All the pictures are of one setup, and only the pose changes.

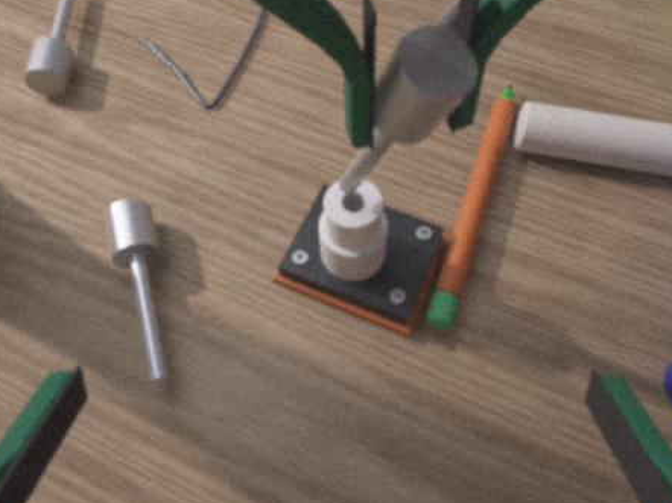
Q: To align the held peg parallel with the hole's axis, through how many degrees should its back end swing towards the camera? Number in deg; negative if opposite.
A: -12
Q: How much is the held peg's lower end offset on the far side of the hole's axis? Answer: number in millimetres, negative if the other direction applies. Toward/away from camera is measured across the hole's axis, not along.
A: +2.1

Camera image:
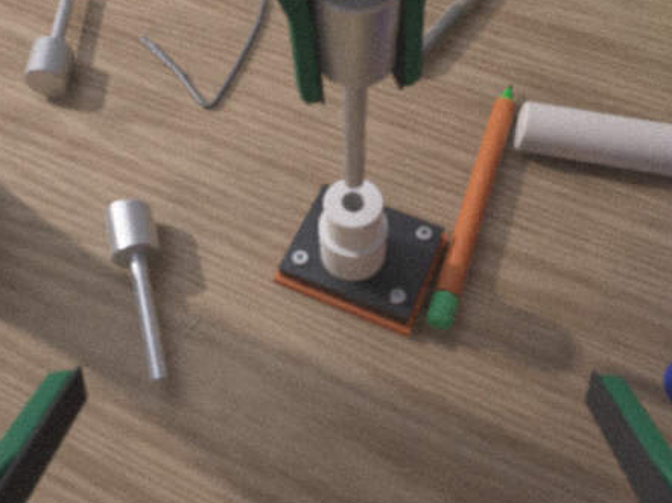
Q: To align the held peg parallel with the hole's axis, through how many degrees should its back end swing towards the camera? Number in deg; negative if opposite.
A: 0
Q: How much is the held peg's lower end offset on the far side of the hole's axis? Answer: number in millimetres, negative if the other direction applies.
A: 0.0

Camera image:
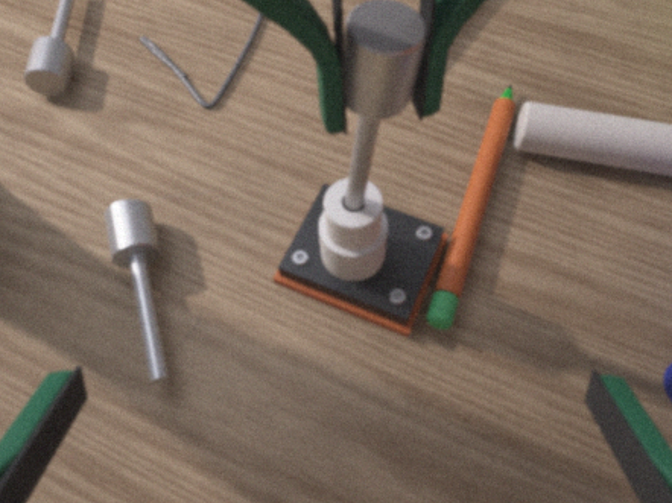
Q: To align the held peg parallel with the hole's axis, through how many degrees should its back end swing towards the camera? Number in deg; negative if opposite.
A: +1
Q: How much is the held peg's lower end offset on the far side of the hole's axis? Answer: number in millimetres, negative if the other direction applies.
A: -0.3

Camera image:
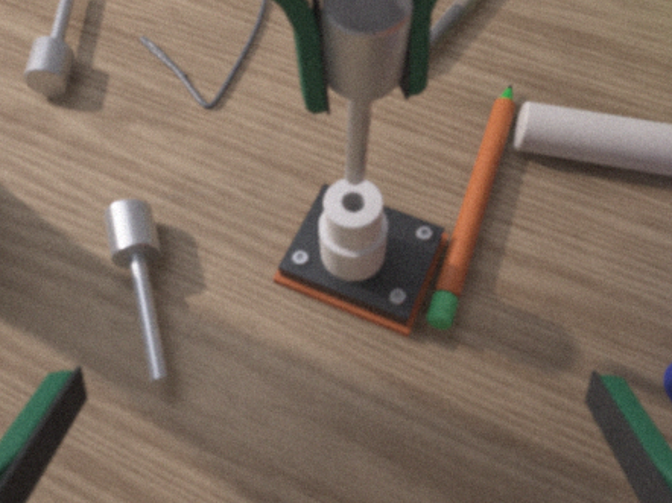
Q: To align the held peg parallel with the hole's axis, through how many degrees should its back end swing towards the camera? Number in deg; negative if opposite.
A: -6
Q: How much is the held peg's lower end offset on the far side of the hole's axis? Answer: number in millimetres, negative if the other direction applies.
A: +1.2

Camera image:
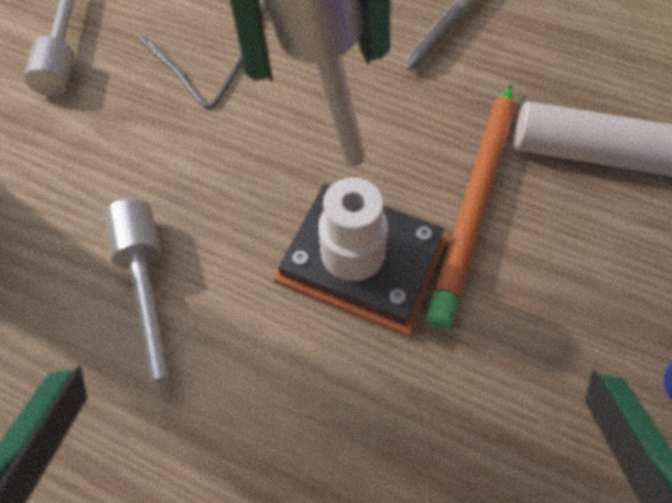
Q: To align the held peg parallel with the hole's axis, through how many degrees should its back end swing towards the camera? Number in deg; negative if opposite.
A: -5
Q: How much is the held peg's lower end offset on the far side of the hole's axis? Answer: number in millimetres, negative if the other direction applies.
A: -1.5
